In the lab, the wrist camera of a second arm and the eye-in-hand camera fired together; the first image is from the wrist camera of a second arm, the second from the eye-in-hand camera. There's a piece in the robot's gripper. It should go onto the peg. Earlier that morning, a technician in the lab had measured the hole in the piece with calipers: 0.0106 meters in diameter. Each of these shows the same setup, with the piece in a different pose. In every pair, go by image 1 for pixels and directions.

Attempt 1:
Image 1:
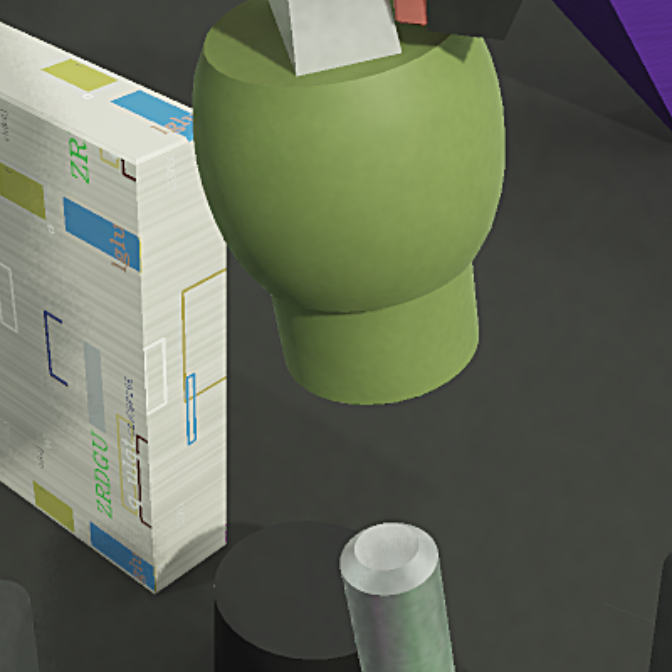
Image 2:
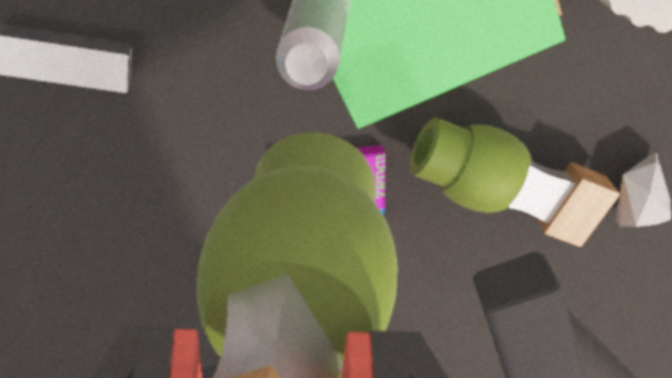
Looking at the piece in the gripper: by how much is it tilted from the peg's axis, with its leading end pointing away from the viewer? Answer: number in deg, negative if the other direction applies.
0
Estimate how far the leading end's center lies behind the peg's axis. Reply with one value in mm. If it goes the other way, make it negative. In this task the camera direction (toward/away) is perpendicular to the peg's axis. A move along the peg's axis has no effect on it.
-4.9
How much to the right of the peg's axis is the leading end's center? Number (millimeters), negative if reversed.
2.5
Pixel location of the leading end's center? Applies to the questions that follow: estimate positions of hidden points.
[381, 344]
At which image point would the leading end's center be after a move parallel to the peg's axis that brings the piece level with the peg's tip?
[418, 578]
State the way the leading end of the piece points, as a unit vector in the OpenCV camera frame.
[0.16, 0.77, 0.62]
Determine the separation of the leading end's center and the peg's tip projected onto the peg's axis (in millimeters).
28.3

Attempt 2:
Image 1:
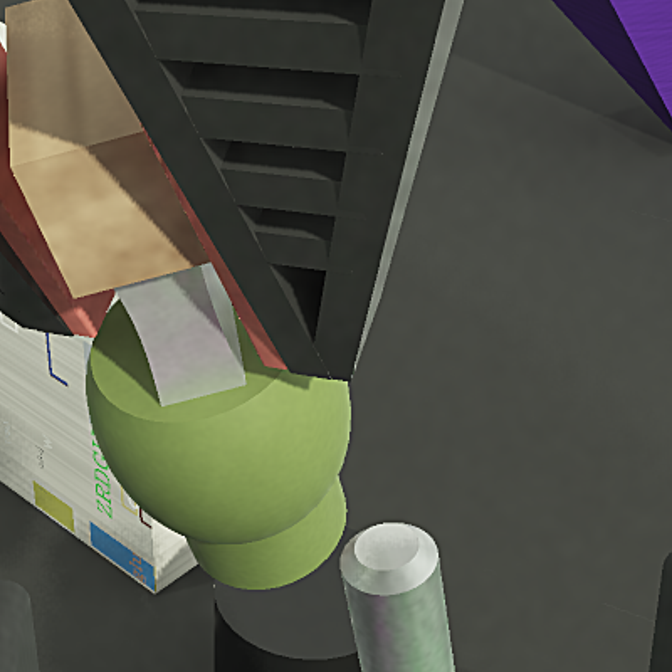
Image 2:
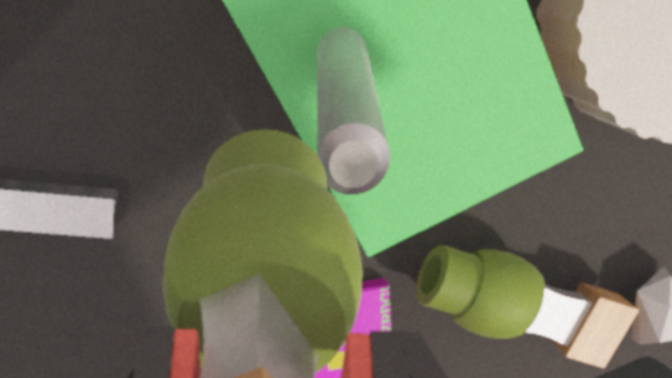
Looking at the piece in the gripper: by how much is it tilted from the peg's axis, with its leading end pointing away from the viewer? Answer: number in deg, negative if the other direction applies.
11
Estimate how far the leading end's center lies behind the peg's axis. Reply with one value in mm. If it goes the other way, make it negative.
4.0
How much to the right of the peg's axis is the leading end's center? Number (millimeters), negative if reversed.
-11.0
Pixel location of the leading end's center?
[267, 520]
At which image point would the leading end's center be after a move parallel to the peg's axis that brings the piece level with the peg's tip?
[272, 541]
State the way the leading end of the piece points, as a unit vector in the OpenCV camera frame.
[0.19, 0.62, 0.76]
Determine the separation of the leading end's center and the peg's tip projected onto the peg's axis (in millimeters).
2.9

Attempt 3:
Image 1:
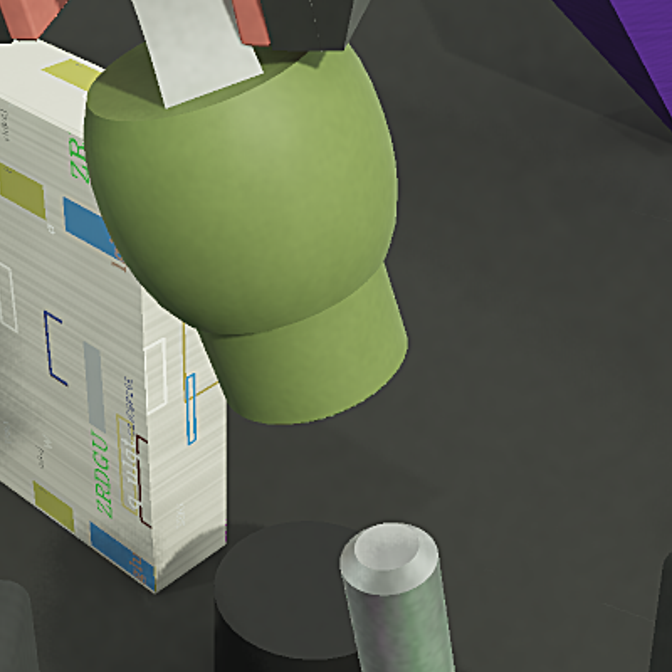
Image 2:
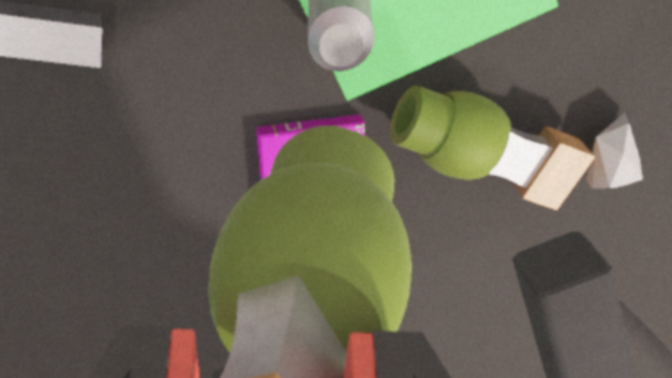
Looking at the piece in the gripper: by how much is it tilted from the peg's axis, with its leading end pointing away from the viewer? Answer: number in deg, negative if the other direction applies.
-4
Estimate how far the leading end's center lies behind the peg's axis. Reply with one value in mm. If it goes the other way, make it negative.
-4.1
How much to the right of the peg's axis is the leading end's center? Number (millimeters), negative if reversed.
-3.4
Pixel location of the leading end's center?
[315, 365]
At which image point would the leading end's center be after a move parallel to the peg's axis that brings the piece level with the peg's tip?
[358, 582]
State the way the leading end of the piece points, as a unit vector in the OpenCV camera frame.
[0.29, 0.78, 0.56]
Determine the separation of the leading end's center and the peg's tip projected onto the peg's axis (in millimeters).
26.7

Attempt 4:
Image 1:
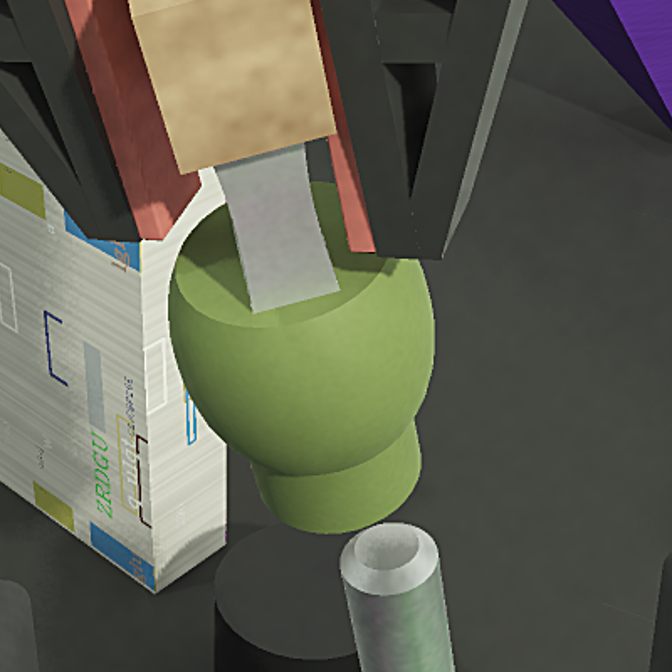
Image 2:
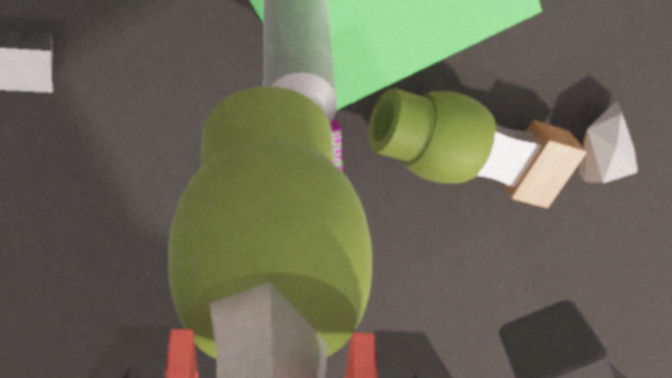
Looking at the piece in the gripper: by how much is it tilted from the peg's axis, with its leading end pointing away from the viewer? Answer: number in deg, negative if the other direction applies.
7
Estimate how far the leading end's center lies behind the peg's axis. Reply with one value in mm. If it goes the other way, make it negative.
3.7
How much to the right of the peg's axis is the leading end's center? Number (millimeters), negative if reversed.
-3.2
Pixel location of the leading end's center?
[339, 469]
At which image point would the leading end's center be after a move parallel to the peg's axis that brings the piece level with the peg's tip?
[350, 526]
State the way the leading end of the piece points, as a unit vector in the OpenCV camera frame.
[0.18, 0.68, 0.71]
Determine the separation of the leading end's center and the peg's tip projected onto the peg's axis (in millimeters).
7.9
